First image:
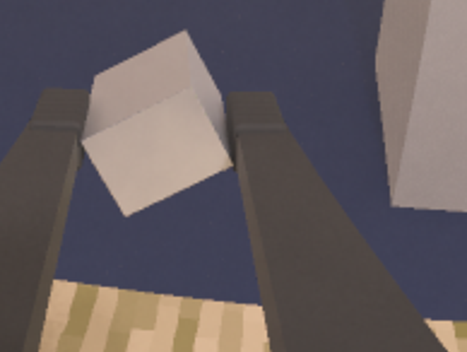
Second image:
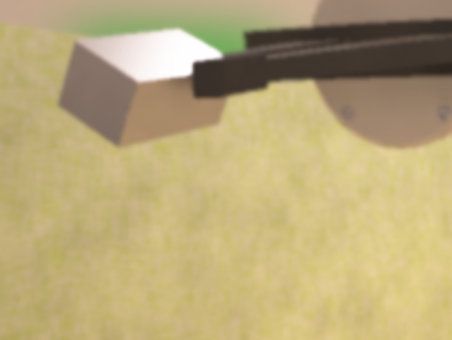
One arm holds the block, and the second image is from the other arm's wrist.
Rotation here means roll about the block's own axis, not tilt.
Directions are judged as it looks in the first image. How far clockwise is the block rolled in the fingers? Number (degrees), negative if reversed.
-29
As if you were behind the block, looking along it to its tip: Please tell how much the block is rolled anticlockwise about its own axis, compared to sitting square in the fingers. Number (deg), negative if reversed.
+29
